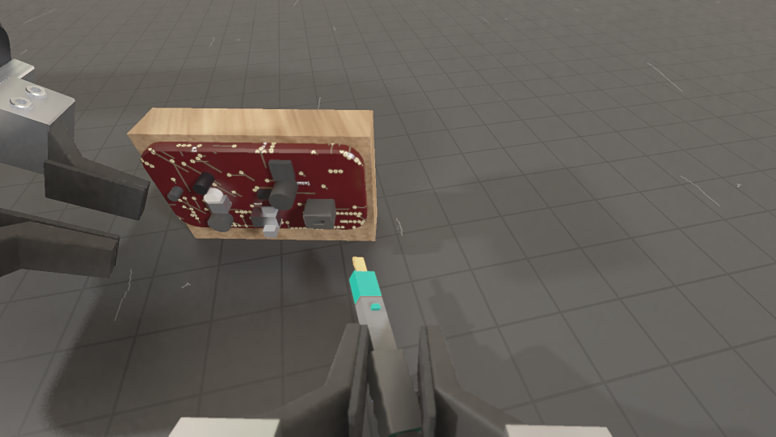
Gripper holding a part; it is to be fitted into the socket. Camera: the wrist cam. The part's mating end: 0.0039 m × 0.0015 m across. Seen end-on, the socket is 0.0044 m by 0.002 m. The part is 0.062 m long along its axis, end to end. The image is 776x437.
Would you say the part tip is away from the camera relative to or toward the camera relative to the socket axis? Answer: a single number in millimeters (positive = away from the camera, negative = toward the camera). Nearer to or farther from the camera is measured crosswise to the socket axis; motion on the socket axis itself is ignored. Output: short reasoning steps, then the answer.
Tip at (357, 258), socket at (318, 222)
Gap along the axis ≈ 10.6 mm
Pushed straight in, it lands at (359, 234)
Its miss has a component of 4.8 px away from the camera
Scale that way ≈ 1.89 px/mm
Offset = 4.8 / 1.89 = 2.5 mm
Final answer: 2.5

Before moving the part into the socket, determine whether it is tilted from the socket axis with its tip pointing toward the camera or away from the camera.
Away

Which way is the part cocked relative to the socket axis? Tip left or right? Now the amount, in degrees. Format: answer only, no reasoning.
Left, 16°
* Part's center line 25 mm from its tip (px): (375, 327)
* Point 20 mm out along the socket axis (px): (307, 272)
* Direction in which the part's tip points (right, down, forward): [-0.27, -0.70, 0.66]
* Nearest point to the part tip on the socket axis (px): (312, 247)
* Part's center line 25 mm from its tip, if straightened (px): (349, 331)
